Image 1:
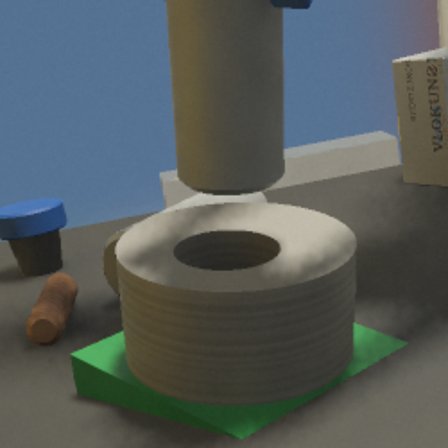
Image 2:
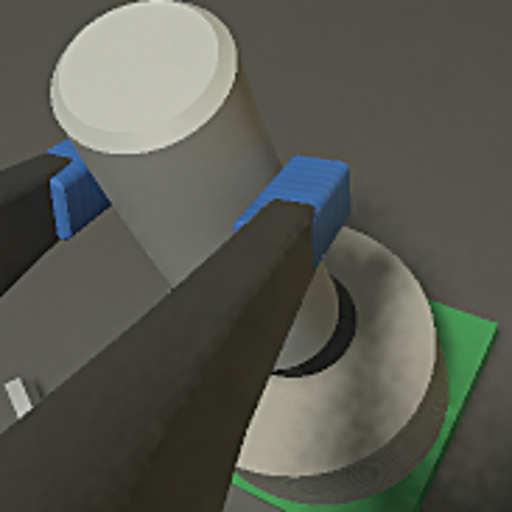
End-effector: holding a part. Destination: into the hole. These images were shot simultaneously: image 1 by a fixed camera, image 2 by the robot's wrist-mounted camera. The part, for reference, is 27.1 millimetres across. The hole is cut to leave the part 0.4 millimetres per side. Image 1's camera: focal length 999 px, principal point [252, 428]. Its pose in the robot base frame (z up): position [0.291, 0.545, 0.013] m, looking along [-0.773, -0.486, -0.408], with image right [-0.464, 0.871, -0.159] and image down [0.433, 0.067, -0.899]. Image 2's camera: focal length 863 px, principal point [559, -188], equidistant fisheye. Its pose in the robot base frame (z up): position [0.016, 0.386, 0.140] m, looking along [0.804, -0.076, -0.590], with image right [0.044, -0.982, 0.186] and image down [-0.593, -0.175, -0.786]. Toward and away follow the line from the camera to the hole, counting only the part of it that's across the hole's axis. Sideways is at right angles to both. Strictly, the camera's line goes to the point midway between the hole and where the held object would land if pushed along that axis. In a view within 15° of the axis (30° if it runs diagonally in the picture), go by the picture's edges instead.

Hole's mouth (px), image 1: [227, 249]
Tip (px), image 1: [231, 180]
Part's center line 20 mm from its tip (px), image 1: [228, 99]
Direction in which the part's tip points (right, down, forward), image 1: [0.03, 0.85, 0.53]
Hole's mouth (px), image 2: [294, 320]
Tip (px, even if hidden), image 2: [274, 312]
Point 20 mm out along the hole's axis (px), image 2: [271, 281]
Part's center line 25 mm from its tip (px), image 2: [240, 256]
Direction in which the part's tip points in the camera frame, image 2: [-0.01, 0.83, 0.55]
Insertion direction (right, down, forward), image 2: [-0.01, 0.83, 0.55]
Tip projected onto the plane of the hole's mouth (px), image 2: [293, 342]
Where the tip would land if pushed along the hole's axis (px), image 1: [233, 241]

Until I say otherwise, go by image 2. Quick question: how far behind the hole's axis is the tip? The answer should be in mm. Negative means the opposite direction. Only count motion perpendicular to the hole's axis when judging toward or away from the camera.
-4.7

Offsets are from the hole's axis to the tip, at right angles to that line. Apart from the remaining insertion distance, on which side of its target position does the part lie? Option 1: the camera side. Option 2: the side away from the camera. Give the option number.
1

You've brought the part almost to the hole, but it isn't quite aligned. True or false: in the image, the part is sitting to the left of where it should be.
True

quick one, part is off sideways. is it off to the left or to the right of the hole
to the left

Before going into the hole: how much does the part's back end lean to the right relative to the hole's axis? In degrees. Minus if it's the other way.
0
